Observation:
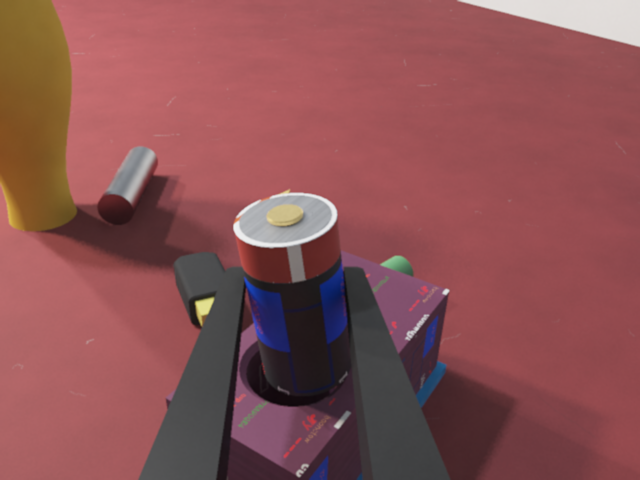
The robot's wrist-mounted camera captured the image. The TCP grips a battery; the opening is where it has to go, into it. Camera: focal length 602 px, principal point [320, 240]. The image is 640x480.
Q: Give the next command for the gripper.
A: Tilt the battery's tail end 7° right, pivoting on its leading end. Move the battery 4.3 mm left and 0.7 mm away from the camera. Then slide it straight in.
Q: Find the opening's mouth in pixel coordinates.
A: [293, 365]
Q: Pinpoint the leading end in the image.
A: [308, 363]
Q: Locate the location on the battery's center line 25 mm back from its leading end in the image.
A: [297, 296]
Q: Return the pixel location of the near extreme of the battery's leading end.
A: [308, 396]
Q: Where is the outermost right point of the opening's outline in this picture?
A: [340, 366]
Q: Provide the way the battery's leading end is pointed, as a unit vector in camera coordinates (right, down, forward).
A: [0.10, 0.84, 0.53]
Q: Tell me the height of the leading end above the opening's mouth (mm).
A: 1.6 mm
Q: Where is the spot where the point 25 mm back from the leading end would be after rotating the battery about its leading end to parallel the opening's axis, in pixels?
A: [309, 295]
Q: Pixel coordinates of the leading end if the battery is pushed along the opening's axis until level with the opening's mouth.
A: [308, 367]
